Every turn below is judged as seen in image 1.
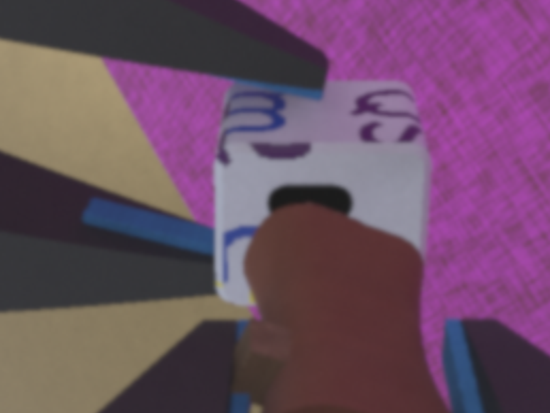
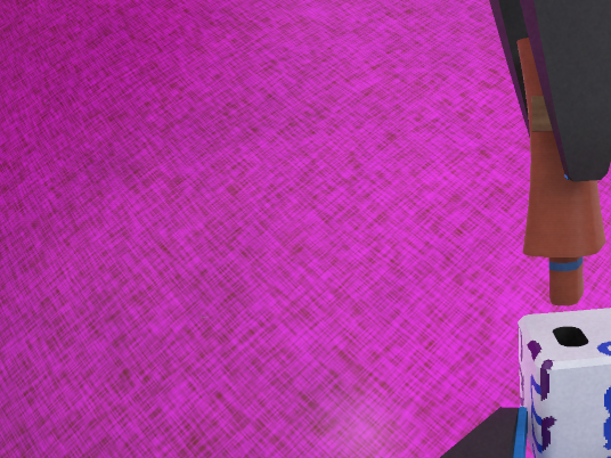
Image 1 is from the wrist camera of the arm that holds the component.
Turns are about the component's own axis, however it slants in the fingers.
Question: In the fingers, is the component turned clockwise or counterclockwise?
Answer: clockwise

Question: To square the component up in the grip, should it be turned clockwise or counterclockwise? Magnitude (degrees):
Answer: counterclockwise, 23.1°
